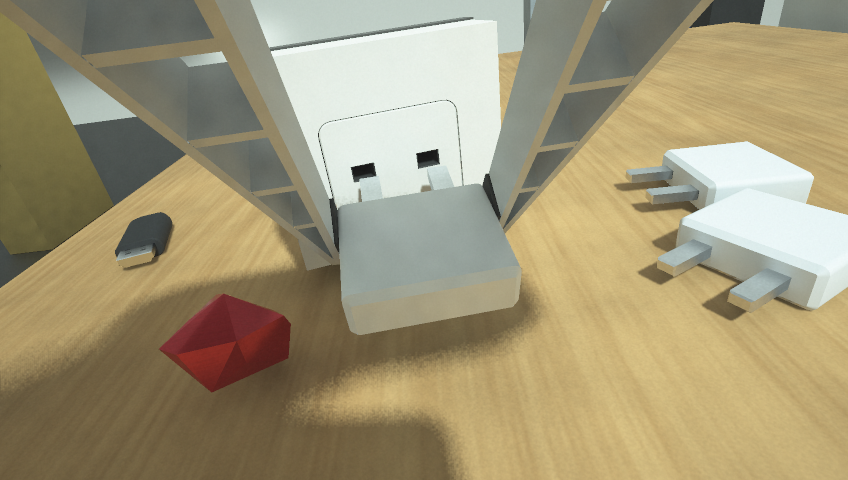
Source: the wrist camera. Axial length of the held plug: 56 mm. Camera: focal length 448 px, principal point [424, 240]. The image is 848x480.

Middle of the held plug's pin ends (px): [403, 176]
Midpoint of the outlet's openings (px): [396, 165]
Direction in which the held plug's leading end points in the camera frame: [-0.17, -0.66, 0.74]
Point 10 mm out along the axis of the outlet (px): [403, 175]
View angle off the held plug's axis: 34 degrees
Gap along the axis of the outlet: 5 mm
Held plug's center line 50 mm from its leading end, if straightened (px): [453, 245]
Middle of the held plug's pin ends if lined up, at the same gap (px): [399, 169]
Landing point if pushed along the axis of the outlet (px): [400, 172]

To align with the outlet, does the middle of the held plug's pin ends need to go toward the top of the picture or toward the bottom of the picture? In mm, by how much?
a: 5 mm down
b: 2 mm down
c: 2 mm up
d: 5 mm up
c

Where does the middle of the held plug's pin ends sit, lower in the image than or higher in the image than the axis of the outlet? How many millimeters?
Lower, 2 mm

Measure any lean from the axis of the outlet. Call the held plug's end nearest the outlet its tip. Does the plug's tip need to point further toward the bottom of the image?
Yes

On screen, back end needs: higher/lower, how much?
Higher, 14°

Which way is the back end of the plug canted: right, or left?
It's canted left.

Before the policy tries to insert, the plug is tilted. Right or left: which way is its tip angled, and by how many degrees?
Right, 5 degrees
